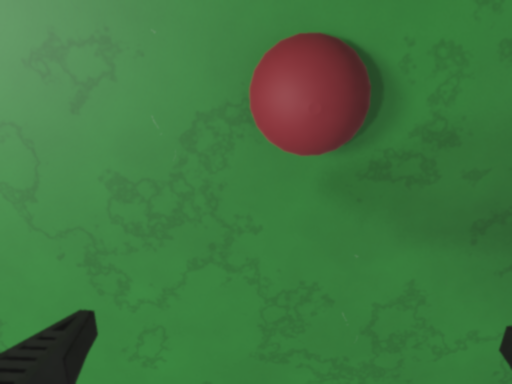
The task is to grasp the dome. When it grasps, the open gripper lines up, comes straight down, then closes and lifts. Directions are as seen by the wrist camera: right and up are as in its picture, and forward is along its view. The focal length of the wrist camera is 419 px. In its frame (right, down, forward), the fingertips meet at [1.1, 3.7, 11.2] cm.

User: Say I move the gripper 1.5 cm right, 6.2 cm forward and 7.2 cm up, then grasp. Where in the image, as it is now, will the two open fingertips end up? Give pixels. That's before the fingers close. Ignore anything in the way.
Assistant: [188, 103] and [449, 110]

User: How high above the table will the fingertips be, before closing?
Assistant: 2.2 cm

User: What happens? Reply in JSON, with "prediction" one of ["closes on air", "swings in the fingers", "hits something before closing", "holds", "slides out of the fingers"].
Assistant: {"prediction": "slides out of the fingers"}
